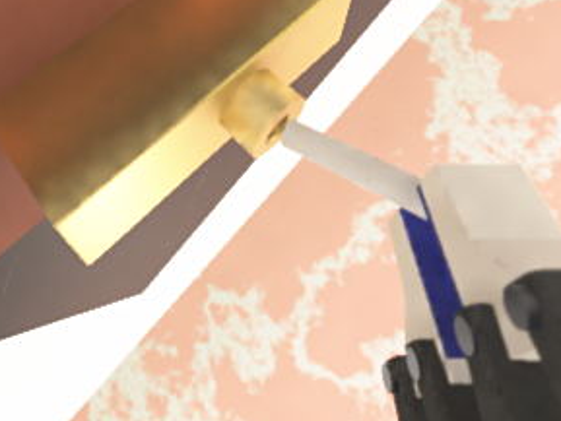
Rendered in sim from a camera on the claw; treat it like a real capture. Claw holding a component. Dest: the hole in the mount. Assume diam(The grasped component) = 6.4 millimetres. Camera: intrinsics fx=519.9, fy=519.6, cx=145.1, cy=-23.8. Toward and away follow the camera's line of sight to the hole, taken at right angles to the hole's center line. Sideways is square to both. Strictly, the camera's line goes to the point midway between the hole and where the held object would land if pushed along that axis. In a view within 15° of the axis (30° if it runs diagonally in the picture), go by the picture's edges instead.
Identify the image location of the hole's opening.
(279, 128)
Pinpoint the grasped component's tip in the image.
(287, 132)
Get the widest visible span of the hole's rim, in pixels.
35
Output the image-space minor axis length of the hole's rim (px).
9
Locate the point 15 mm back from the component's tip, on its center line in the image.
(357, 166)
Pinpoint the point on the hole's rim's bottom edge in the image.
(268, 141)
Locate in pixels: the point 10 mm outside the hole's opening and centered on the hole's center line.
(316, 161)
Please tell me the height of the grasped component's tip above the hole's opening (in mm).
3
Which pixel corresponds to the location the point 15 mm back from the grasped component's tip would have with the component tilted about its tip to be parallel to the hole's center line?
(346, 185)
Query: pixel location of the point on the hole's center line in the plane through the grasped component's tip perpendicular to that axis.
(288, 136)
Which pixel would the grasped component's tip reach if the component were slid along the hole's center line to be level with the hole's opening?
(278, 124)
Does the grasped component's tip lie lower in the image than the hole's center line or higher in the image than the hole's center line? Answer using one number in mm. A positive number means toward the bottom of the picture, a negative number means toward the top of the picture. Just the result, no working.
-1
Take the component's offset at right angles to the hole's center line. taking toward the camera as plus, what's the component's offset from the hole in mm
+3 mm
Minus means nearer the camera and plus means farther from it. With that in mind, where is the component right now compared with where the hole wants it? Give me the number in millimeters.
-3 mm
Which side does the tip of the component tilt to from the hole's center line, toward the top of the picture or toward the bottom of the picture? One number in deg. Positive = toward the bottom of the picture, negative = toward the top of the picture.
17
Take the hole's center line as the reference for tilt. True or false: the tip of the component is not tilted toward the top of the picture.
True
